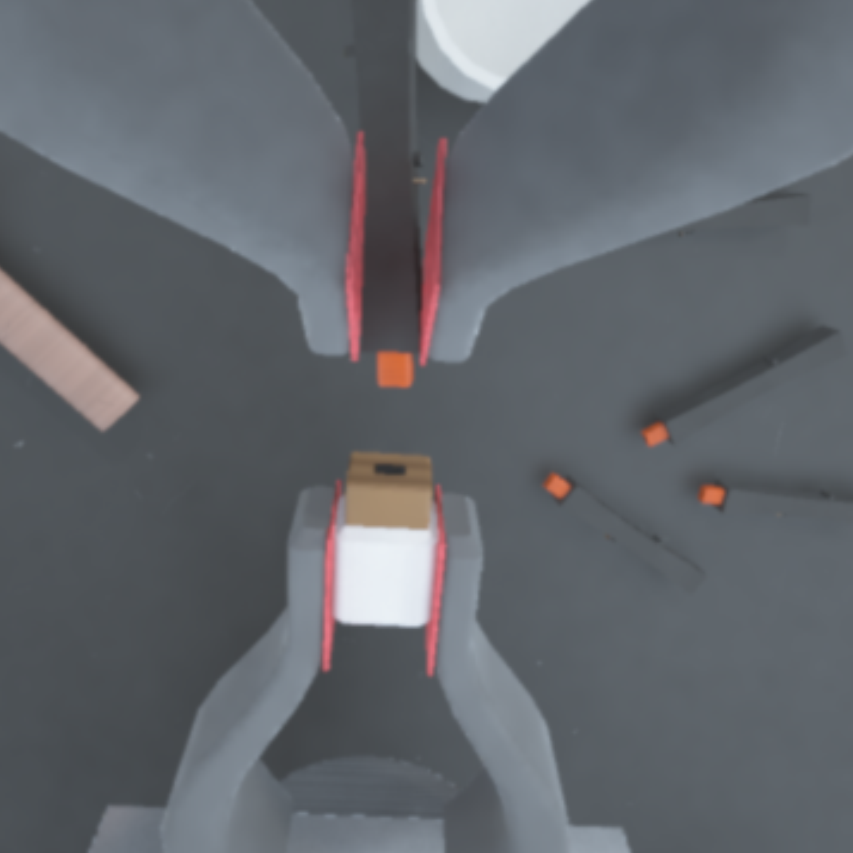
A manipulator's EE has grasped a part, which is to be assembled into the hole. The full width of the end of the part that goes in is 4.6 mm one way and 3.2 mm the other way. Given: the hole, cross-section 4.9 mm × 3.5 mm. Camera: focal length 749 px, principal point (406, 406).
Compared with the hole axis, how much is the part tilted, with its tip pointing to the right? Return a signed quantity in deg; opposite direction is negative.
+5
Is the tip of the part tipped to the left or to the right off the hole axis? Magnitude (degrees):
Right, 5°
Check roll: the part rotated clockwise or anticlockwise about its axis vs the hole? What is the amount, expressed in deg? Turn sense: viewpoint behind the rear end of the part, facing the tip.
Hard to tell from this view: somewhere between 32° clockwise and 2° anticlockwise. I'd look again from closer, or from another side.
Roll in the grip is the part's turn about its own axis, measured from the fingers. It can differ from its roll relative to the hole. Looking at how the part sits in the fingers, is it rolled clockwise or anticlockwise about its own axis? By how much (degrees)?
Can't tell exactly from this view: somewhere between 19° clockwise and 15° anticlockwise. I'd look again from closer, or from another side.
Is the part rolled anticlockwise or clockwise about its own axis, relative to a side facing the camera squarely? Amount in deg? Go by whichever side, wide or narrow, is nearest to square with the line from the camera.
Unclear from this view: somewhere between 20° clockwise and 14° anticlockwise. A closer look or another angle would help.
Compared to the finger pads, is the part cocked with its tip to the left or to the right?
Right
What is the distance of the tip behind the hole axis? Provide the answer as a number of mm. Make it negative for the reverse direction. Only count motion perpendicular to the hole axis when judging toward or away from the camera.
-1.3
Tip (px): (395, 381)
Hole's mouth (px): (390, 469)
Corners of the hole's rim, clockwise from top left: (374, 463), (406, 464), (406, 476), (373, 474)
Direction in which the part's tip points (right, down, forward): [0.02, 0.91, 0.41]
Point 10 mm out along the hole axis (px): (394, 407)
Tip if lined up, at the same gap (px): (395, 378)
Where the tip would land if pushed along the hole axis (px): (390, 473)
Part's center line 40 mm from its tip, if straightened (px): (415, 64)
